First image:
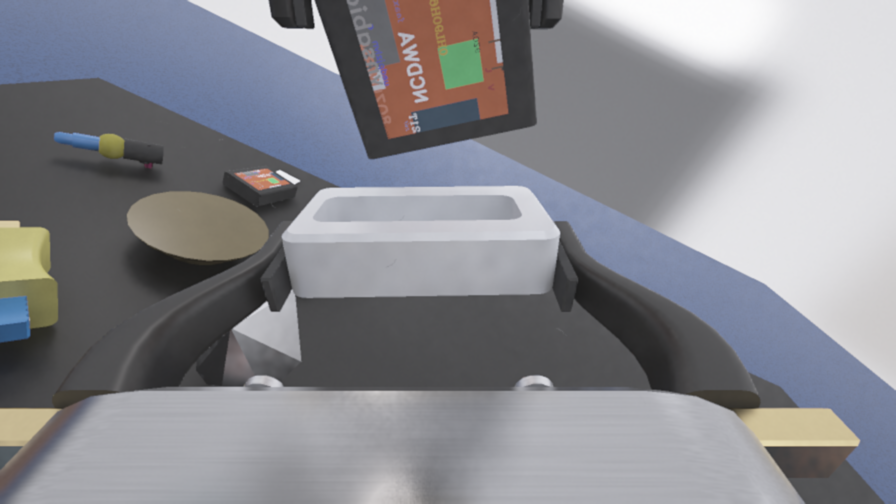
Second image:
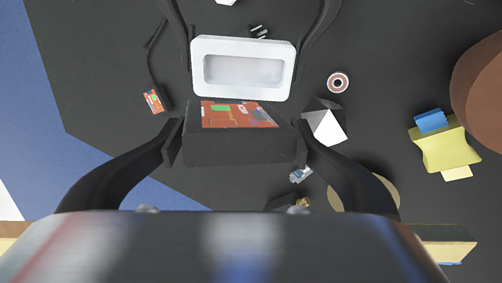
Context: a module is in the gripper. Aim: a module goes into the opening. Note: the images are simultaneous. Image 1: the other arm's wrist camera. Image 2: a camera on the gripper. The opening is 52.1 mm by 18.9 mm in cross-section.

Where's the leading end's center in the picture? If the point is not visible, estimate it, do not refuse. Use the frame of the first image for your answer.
[450, 134]
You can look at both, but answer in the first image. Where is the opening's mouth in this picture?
[418, 207]
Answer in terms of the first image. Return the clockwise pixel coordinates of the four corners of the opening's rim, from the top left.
[327, 196], [511, 194], [525, 219], [308, 222]
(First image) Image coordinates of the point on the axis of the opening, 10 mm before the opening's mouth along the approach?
[417, 169]
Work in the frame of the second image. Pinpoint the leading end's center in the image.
[227, 111]
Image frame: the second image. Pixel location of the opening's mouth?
[244, 72]
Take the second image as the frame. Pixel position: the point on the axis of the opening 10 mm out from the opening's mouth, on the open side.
[243, 76]
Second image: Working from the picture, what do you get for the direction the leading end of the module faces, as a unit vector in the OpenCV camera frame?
[-0.21, -0.40, 0.89]
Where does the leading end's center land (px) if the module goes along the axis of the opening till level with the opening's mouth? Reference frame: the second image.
[229, 102]
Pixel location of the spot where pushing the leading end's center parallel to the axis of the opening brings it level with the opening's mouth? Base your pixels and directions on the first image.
[450, 183]
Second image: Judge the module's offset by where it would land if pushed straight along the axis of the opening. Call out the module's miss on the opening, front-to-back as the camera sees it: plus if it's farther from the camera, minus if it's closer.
+22 mm
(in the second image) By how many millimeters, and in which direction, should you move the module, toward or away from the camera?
22 mm toward the camera
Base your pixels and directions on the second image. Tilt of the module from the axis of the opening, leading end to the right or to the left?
Left
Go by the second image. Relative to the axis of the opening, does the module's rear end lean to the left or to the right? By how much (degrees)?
11° right
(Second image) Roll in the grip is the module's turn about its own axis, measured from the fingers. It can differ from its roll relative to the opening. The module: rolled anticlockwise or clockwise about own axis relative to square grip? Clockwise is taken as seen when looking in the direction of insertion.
Clockwise
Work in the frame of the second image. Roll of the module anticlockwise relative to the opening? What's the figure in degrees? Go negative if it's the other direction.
-1
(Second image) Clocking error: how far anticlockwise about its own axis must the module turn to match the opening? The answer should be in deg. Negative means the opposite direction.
1
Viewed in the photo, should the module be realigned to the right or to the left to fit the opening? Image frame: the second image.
Right
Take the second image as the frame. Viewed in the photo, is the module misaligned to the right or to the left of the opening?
Left
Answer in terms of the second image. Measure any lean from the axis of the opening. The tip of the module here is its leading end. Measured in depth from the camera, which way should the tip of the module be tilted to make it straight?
Toward the camera
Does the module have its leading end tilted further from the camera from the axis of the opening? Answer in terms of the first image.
Yes
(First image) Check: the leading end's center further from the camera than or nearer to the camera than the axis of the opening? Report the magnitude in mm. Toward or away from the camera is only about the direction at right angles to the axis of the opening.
21 mm further
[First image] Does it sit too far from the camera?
Yes.
